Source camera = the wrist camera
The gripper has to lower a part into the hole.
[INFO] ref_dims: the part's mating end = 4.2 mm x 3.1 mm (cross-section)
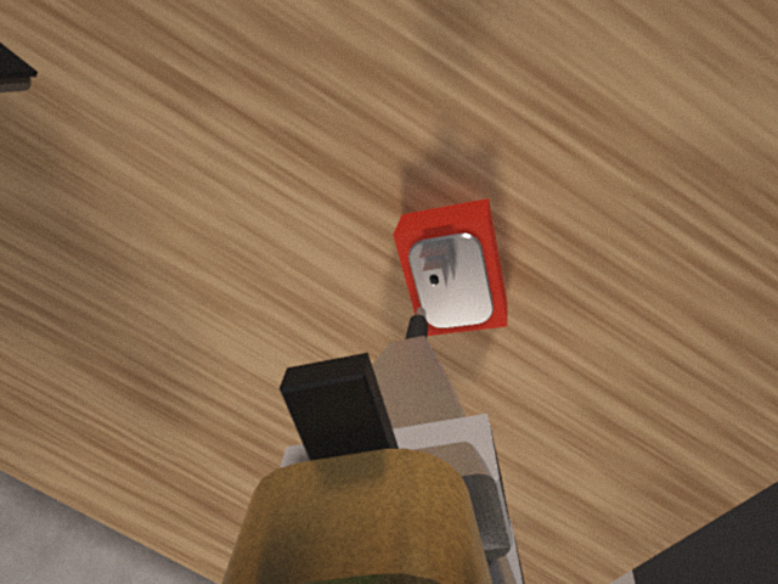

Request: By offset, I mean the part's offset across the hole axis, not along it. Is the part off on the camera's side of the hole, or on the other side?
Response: the other side

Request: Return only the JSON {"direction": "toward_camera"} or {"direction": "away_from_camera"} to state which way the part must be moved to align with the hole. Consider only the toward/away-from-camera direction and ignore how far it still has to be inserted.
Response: {"direction": "toward_camera"}

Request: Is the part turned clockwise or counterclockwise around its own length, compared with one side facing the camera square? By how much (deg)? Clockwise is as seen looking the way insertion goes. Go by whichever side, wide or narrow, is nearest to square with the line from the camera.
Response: Unclear from this view: somewhere between 19° counterclockwise and 49° counterclockwise. I'd look again from closer, or from another side.

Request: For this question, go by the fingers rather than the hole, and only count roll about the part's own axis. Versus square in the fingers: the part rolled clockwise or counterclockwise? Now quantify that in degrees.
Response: Can't tell exactly from this view: probably between 20° clockwise and 10° counterclockwise. I'd look again from closer, or from another side.

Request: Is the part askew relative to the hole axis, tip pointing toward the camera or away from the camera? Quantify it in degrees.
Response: toward, 3°

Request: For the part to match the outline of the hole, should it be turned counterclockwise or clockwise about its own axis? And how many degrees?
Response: Unclear from this view: probably between 8° clockwise and 22° counterclockwise. I'd look again from closer, or from another side.

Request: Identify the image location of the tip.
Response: (421,311)

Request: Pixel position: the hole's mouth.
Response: (434,279)

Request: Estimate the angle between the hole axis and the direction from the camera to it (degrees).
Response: 28°

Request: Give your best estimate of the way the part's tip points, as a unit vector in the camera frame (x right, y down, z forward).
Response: [0.17, -0.52, 0.84]

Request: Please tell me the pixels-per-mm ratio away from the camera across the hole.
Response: 2.3

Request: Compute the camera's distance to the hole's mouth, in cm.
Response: 20.8 cm

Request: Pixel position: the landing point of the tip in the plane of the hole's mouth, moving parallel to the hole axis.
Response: (429,281)

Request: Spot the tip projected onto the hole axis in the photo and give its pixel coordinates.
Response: (427,310)

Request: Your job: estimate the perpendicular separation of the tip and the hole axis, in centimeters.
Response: 0.22 cm
